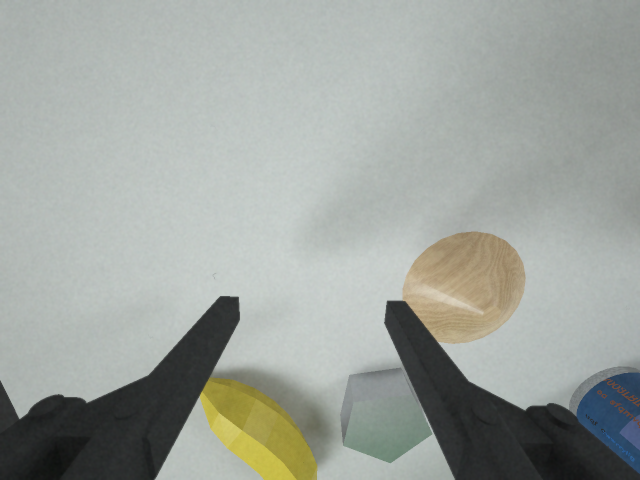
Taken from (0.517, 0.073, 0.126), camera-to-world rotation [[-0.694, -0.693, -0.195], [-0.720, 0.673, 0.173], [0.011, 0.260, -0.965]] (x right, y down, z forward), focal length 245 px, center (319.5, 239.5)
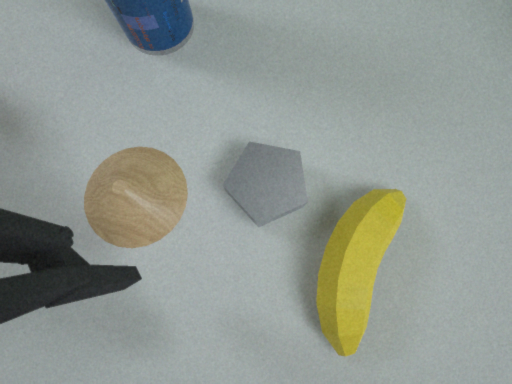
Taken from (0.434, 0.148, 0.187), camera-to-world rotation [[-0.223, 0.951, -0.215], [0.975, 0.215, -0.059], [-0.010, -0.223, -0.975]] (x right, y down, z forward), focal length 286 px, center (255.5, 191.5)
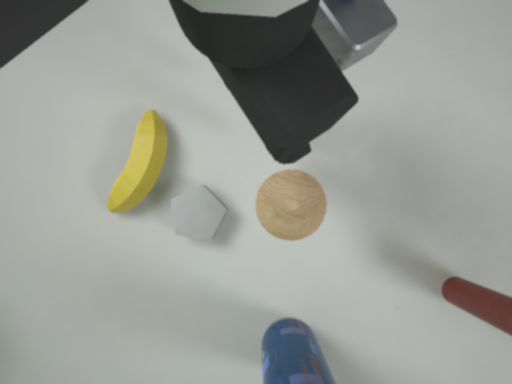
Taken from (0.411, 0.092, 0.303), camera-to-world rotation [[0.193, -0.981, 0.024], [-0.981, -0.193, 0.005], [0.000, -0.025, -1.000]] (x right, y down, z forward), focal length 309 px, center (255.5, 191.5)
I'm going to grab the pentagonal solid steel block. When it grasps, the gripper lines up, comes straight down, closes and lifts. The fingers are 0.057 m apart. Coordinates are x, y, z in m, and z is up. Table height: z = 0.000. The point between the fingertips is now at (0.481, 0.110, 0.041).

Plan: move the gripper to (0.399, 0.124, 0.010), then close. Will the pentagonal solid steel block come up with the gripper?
Yes.

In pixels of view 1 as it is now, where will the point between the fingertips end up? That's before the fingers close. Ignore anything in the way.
(394, 386)
